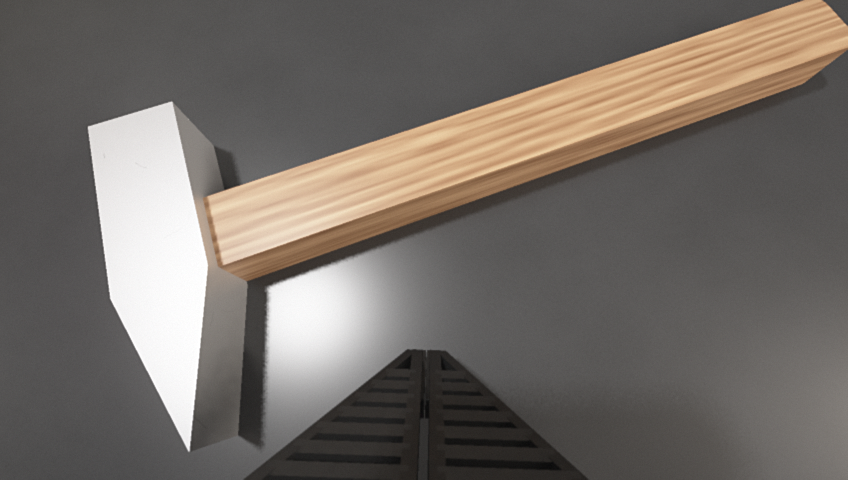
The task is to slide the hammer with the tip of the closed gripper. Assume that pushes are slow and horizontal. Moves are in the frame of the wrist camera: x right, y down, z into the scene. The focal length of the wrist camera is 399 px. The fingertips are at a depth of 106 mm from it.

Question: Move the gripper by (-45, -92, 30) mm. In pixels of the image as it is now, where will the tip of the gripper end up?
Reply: (293, 64)

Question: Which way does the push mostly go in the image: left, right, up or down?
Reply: up

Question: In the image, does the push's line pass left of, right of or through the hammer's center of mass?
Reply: Right of it

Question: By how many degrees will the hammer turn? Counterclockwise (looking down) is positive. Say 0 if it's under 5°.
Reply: 59

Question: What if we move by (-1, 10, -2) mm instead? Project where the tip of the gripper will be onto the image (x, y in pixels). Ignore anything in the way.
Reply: (421, 398)

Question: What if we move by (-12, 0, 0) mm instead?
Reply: (379, 358)

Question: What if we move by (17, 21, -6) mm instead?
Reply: (494, 448)
